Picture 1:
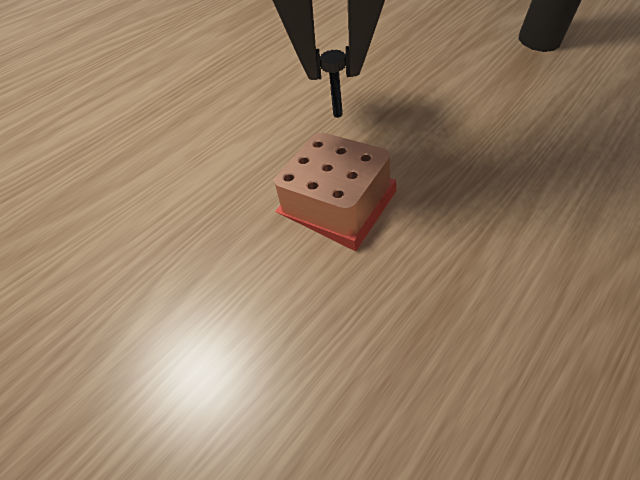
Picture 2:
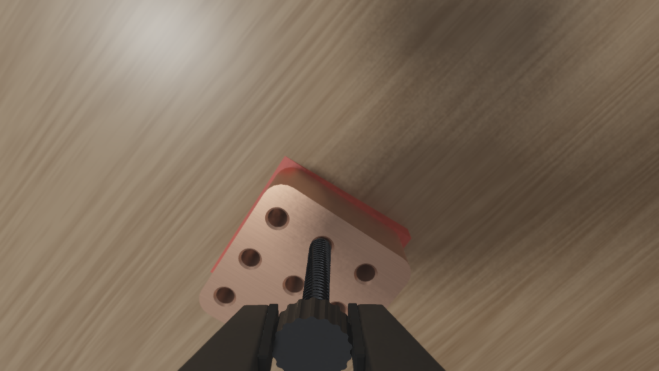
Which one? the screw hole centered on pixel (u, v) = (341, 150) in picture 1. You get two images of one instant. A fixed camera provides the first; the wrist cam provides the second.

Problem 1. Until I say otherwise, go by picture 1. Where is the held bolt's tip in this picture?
(337, 115)
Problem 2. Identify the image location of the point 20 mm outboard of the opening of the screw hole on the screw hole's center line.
(339, 130)
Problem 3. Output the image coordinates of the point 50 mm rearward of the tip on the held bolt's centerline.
(332, 59)
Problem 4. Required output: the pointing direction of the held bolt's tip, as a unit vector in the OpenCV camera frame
[0.11, 0.61, 0.78]
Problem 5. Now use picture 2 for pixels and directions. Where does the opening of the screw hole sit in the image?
(322, 247)
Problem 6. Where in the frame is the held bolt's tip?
(320, 247)
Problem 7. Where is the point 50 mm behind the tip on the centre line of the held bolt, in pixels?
(312, 344)
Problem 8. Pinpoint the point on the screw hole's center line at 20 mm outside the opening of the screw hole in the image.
(319, 268)
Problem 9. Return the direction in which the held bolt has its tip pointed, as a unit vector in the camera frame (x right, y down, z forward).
[0.02, -0.33, 0.94]
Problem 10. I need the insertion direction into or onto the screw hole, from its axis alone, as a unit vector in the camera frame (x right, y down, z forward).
[0.04, -0.28, 0.96]
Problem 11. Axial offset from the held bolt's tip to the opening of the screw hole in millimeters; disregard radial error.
27 mm
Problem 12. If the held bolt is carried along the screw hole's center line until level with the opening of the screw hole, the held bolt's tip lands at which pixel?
(323, 221)
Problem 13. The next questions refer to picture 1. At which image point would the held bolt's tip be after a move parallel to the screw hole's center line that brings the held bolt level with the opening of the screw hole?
(340, 141)
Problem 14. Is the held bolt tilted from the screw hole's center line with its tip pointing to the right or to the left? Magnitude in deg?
Left, 1°
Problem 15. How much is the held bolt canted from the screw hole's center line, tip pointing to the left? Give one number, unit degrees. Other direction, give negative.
1
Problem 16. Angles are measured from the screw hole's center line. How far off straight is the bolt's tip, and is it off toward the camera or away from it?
3°, away from the camera
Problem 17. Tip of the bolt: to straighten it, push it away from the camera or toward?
Toward
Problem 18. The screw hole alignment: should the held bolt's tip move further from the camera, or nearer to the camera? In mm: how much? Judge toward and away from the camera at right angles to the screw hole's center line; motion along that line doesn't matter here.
Nearer, 12 mm
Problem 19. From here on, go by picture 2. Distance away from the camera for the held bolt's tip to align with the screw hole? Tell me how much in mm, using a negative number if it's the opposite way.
12
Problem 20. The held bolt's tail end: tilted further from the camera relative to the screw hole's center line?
Yes
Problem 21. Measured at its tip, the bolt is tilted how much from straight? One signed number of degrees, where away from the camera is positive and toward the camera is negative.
-3°
